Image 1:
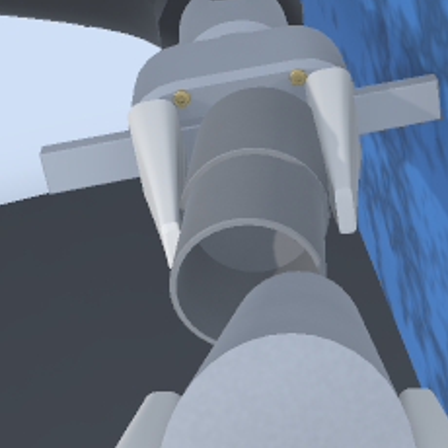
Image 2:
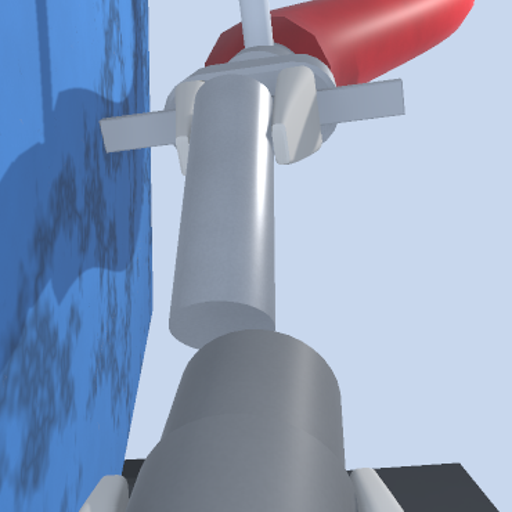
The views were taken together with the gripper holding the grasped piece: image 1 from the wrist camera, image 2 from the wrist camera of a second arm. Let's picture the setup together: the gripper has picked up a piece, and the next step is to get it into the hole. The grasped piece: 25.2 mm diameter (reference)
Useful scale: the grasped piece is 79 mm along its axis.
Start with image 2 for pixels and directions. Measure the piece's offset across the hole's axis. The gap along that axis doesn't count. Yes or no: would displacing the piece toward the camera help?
No

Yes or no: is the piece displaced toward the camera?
Yes

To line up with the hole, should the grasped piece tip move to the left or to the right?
Right

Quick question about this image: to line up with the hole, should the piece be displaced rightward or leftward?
It should be displaced rightward.

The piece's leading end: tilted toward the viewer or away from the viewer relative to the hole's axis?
Away

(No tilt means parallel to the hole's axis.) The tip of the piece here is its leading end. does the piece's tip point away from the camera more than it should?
yes

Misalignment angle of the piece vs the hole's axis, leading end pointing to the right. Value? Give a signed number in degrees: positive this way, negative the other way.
9.0

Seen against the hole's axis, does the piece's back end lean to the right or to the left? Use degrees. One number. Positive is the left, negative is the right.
9.0
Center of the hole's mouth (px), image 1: [248, 287]
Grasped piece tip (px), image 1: [296, 342]
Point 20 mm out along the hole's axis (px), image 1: [242, 355]
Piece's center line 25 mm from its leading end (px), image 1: [295, 368]
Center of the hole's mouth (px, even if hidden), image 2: [259, 399]
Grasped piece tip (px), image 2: [222, 328]
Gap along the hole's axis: 22.0 mm
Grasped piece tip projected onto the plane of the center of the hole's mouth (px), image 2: [206, 385]
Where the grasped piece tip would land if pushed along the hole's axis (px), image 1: [297, 269]
